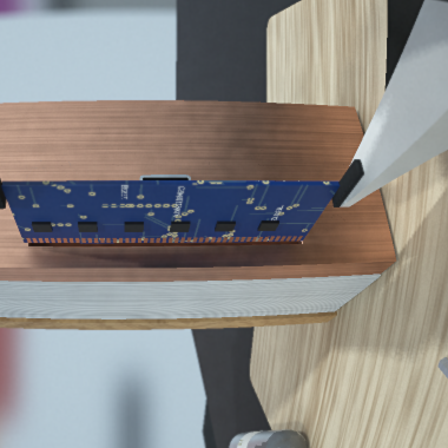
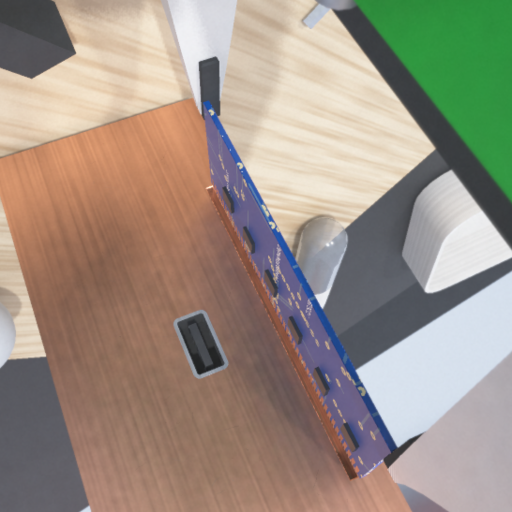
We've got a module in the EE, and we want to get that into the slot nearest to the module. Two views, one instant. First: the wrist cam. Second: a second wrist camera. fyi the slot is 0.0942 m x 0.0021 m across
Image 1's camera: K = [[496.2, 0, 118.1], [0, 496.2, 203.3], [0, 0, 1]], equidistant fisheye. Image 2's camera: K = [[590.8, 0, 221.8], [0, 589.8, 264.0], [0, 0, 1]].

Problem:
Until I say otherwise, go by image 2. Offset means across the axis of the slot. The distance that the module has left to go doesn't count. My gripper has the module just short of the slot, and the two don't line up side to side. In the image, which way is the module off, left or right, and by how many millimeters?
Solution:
Right, 1.4 mm
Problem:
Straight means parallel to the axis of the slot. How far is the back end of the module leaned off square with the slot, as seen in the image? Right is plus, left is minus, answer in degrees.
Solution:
-2°
